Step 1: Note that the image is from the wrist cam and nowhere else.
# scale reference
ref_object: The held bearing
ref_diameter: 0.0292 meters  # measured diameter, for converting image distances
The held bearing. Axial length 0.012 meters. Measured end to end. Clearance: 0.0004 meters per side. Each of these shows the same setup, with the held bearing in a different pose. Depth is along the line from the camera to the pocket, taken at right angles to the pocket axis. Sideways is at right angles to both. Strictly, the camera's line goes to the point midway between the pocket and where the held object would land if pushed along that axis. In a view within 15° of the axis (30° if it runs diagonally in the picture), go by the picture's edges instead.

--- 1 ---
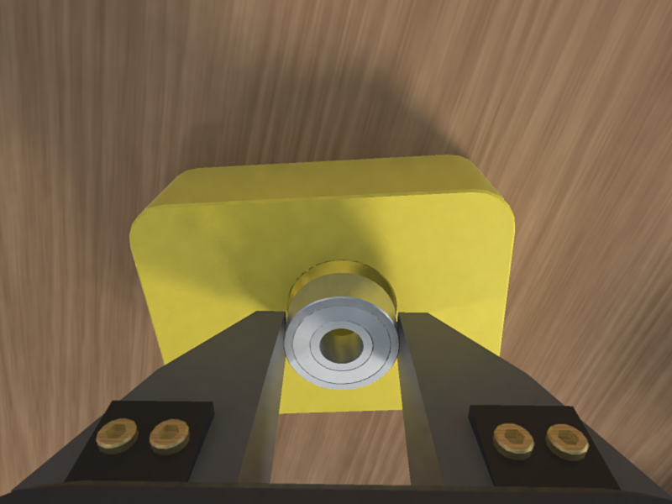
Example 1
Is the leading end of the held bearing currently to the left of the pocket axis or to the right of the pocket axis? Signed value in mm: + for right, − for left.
0.0
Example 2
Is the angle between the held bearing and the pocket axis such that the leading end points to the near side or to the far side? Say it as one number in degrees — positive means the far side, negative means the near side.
0
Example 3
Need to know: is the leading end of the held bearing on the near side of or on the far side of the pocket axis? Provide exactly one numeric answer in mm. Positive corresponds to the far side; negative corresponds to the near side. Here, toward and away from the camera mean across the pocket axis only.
0.0
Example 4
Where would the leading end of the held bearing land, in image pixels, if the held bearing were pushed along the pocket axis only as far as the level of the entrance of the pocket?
(341, 308)

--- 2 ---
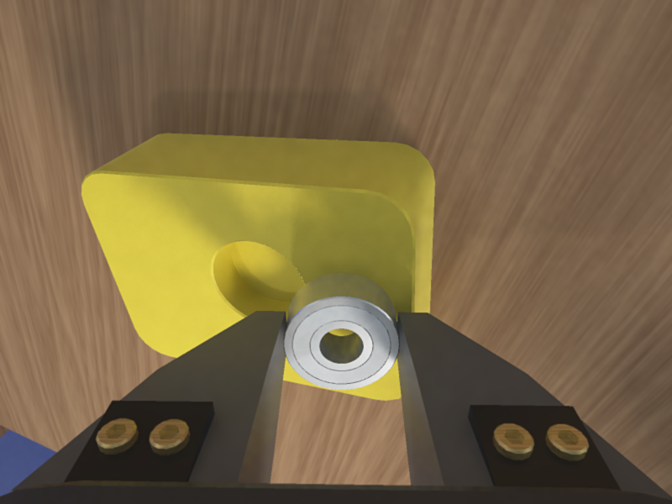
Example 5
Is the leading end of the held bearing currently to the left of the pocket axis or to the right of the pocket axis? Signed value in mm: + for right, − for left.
+25.1
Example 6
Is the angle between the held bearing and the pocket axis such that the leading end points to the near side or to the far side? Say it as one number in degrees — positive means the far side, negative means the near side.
+14
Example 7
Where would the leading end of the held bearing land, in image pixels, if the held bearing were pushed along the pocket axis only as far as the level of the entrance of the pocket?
(346, 308)

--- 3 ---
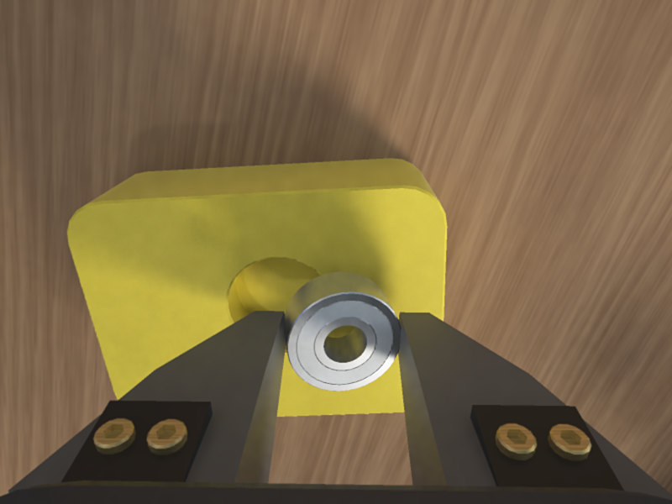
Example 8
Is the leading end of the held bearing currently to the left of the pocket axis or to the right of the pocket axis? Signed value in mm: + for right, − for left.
+16.1
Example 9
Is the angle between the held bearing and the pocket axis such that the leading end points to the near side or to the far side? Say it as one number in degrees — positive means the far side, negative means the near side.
+2
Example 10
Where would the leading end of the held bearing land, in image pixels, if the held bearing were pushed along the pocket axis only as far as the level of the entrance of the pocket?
(337, 309)

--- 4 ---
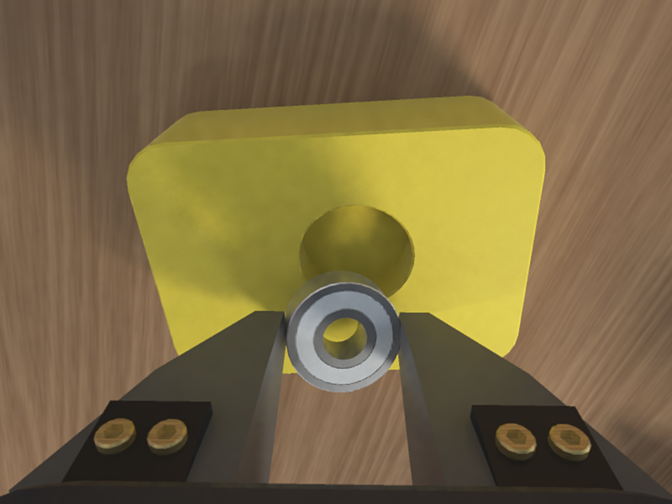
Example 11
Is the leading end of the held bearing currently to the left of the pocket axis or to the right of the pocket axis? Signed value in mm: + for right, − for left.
-4.8
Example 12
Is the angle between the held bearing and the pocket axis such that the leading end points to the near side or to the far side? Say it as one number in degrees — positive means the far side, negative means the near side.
+17
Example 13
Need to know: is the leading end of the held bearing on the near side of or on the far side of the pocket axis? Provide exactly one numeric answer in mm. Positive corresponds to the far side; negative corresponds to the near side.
+17.1
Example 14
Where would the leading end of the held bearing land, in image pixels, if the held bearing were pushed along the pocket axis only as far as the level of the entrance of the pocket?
(338, 311)

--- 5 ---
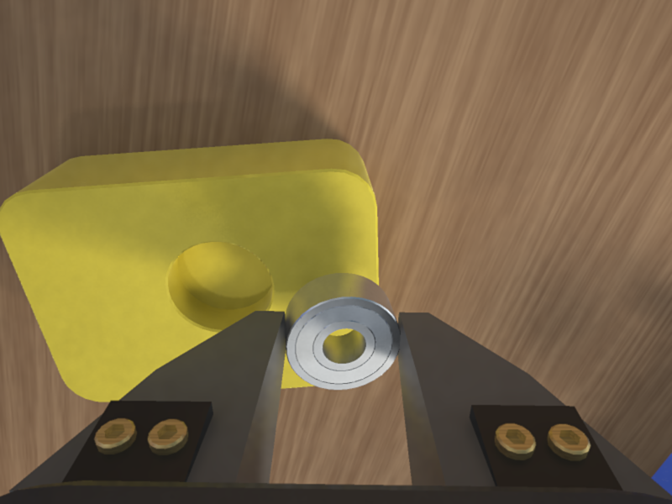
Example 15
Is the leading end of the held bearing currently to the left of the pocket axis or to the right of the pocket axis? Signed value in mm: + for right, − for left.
+33.6
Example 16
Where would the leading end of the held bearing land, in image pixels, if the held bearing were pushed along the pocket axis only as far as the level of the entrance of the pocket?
(336, 294)

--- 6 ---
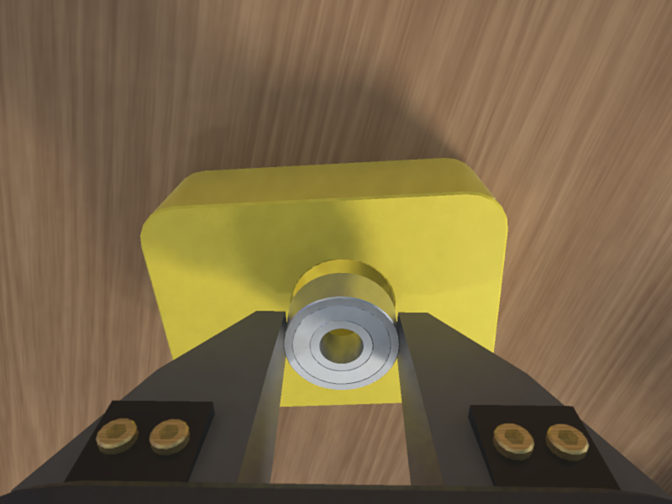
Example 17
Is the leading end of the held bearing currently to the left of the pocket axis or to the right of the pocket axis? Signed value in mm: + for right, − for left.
-0.3
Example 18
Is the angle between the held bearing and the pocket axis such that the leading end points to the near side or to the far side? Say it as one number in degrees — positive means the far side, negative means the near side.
0
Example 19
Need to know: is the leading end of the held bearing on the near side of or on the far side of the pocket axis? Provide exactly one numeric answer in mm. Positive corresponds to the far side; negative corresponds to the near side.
-2.7
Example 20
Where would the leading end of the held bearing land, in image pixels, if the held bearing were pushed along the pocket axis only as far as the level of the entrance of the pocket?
(341, 297)
